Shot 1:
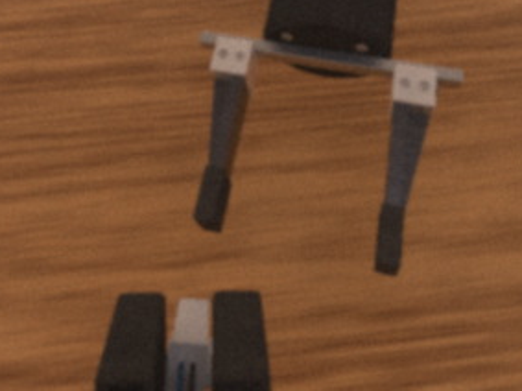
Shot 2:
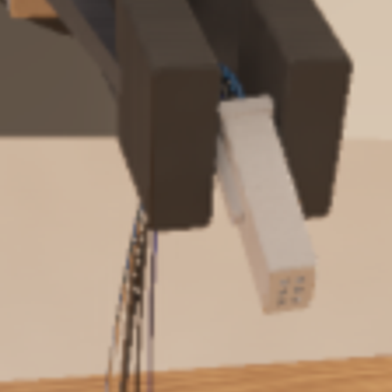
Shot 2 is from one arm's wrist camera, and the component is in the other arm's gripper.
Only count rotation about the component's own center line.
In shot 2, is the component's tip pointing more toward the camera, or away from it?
Toward
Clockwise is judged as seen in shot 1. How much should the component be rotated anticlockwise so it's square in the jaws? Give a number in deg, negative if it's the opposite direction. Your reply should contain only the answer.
5
